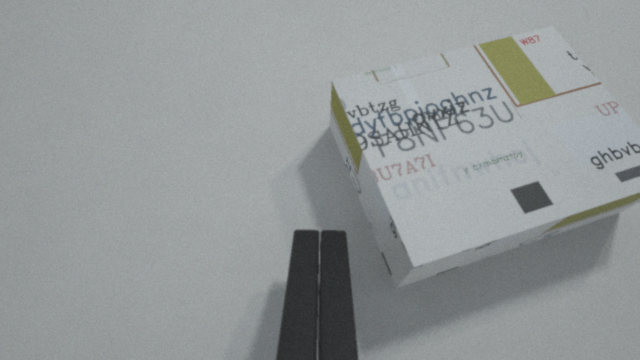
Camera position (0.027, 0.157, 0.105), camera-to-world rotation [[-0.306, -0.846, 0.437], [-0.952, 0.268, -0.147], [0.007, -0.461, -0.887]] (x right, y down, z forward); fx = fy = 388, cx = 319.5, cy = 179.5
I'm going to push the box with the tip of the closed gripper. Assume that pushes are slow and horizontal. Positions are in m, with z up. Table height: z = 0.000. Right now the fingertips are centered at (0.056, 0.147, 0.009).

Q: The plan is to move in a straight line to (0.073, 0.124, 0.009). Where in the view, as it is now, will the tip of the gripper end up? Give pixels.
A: (378, 166)

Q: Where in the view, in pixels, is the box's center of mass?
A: (479, 148)

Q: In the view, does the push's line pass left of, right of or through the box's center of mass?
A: Left of it

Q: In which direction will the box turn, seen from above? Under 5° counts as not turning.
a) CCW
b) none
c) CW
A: c
